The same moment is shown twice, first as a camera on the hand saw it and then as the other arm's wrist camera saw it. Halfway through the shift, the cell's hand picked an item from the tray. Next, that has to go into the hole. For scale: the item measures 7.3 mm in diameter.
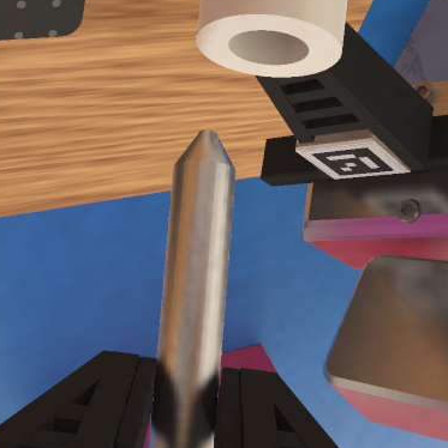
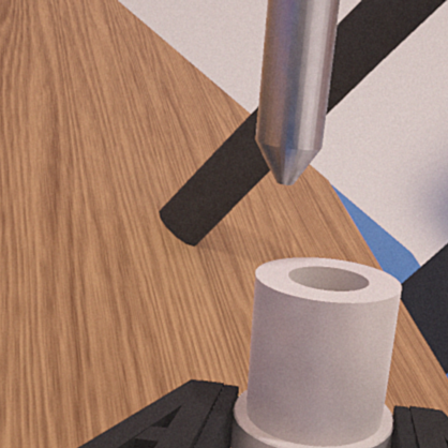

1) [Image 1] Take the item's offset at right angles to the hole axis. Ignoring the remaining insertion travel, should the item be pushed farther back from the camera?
No.
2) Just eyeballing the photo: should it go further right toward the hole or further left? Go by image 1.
It should go further right.
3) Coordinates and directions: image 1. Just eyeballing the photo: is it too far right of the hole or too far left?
It's too far left.
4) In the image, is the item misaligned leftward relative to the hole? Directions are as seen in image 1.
Yes
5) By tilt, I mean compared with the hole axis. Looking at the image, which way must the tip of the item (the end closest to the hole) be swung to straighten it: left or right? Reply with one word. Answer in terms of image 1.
right
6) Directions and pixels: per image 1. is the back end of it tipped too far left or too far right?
right
